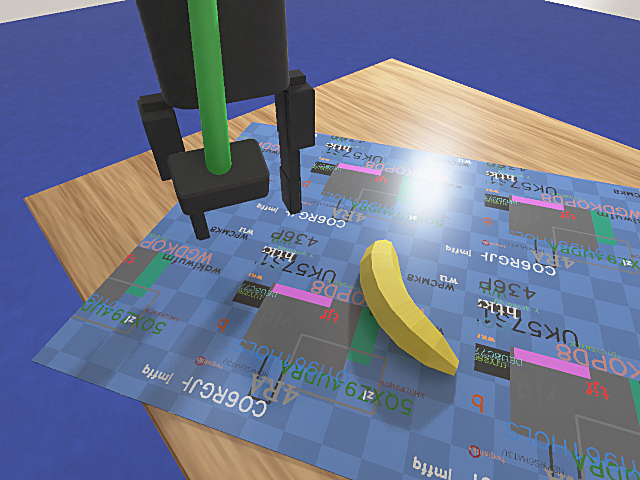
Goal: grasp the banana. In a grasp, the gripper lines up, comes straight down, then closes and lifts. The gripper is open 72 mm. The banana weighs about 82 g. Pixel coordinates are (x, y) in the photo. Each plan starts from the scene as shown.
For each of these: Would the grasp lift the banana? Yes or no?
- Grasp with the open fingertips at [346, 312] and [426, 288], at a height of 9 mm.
Yes
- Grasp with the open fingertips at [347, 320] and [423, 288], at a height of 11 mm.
Yes
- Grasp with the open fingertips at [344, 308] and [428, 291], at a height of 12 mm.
Yes
